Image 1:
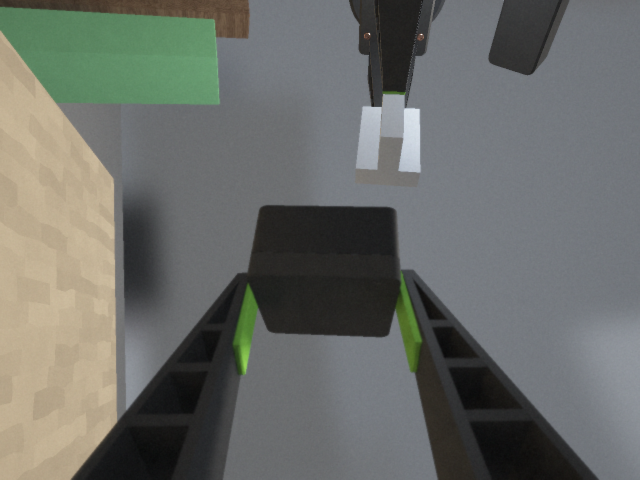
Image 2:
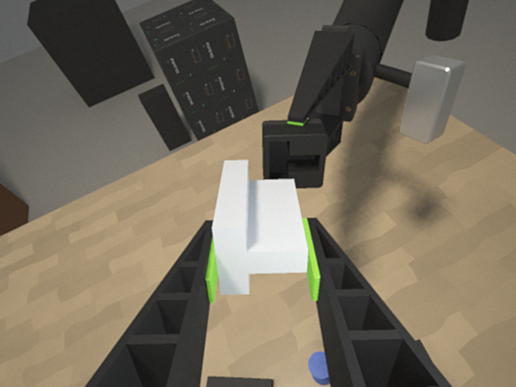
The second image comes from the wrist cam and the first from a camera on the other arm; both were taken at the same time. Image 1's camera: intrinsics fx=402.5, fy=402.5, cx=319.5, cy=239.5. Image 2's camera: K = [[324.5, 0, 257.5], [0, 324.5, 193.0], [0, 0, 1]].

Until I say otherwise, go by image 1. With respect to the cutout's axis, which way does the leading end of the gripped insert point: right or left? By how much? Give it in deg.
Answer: 4 degrees left
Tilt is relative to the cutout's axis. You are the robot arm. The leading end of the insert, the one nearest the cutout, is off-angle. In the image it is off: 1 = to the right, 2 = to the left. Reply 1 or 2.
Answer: 2
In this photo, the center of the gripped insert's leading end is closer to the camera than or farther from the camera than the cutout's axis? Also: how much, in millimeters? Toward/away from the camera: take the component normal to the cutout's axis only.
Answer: 24.6 mm farther
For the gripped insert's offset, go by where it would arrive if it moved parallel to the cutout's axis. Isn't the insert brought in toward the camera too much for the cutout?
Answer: No
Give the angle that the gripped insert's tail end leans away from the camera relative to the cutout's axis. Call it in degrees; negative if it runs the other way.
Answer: 1
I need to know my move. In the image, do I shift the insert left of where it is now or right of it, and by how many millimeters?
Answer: Left of it, 23.3 mm
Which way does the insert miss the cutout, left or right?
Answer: right
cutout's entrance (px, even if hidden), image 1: (329, 244)
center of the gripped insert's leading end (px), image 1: (388, 162)
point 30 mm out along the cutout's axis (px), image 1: (332, 178)
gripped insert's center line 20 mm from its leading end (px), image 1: (390, 134)
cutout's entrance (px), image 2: (294, 163)
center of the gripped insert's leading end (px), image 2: (260, 189)
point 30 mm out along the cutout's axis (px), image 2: (299, 189)
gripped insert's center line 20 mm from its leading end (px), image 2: (260, 214)
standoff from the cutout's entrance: 62.6 mm
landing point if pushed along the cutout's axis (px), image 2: (257, 130)
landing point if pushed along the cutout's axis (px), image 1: (394, 280)
